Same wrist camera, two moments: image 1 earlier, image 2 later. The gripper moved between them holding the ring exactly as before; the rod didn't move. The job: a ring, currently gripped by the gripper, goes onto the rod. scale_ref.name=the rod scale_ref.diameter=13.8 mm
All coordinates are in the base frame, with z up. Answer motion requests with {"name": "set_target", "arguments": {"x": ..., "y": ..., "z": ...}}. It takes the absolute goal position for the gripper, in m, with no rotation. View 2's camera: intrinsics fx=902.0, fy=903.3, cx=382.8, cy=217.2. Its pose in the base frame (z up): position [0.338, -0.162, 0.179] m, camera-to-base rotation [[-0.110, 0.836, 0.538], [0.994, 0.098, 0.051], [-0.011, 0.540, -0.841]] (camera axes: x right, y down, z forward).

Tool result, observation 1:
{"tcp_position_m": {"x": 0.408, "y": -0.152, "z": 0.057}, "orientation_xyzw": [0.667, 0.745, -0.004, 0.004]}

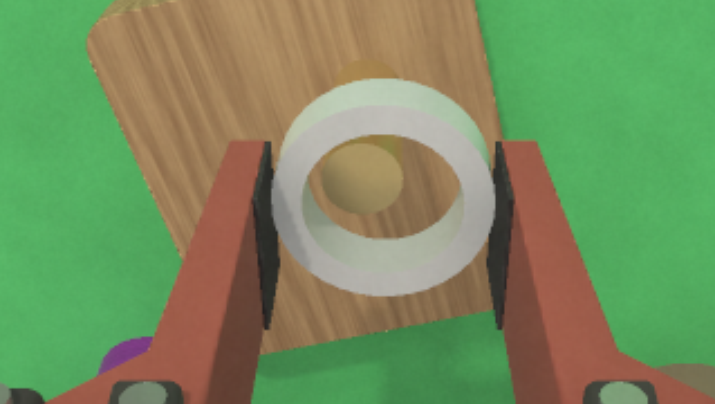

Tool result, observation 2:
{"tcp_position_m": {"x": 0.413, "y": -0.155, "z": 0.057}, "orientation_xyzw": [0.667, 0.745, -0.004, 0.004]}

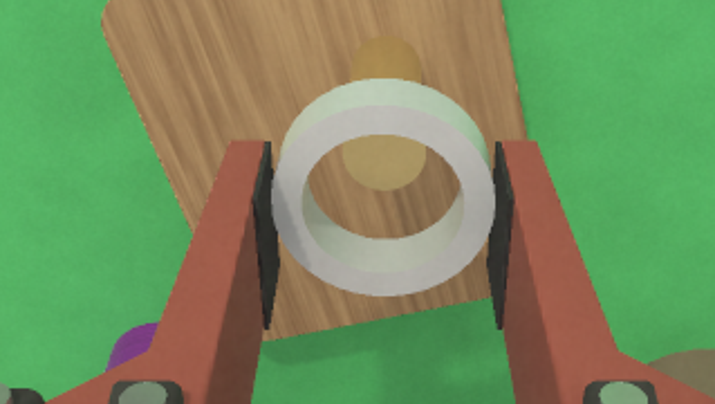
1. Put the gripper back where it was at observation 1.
{"name": "set_target", "arguments": {"x": 0.408, "y": -0.152, "z": 0.057}}
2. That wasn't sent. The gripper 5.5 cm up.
{"name": "set_target", "arguments": {"x": 0.413, "y": -0.155, "z": 0.112}}
